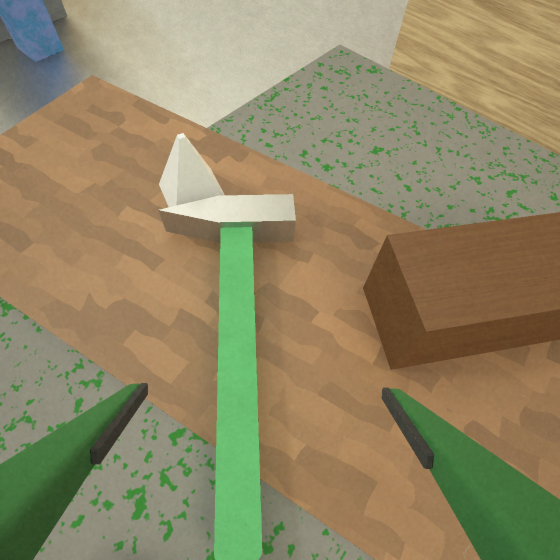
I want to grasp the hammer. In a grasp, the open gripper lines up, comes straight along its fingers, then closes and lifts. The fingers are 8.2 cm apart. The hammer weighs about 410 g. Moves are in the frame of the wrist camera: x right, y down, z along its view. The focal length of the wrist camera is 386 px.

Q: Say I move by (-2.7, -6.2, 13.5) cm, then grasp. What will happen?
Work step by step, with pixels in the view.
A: Open fingertips: (175, 245) and (292, 248)
Their height above the table: 1.5 cm
Way in: clear.
The fingers overlap it by 0.7 cm from their tips.
Width at the pads: 2.2 cm
Once gripped, the pads press on it head-on.
Weight: about 410 g
Center of mass: (241, 233)
The pads can hold that.
Answer: It's held firmly, and lifts cleanly.
